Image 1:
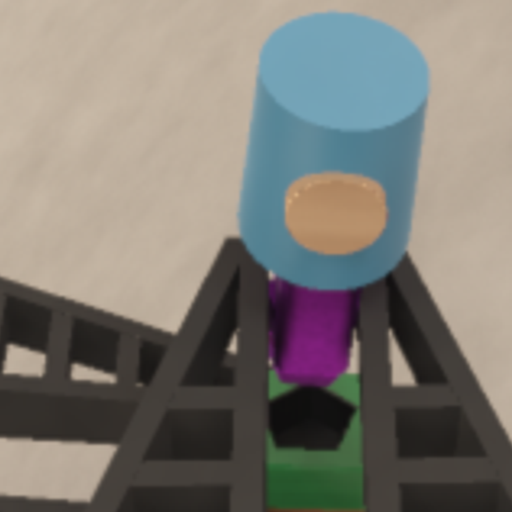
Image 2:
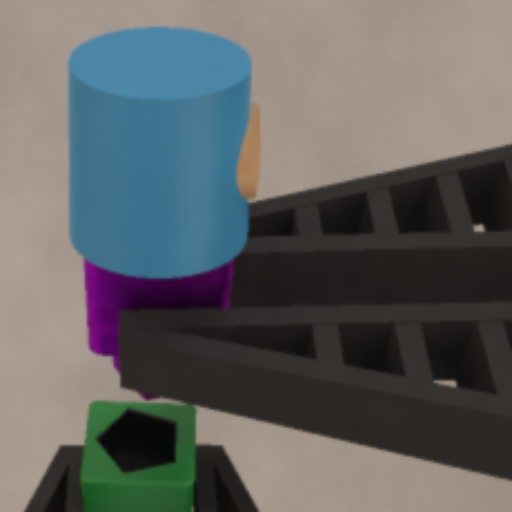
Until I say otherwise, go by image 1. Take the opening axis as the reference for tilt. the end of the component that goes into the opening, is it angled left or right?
left

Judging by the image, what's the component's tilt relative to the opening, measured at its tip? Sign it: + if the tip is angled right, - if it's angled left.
-5.8°

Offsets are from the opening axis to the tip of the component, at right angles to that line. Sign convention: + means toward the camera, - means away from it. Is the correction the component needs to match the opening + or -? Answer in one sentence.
The correction is -.

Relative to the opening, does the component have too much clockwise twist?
No.

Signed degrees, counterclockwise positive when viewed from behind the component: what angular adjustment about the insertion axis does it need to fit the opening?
-3.3
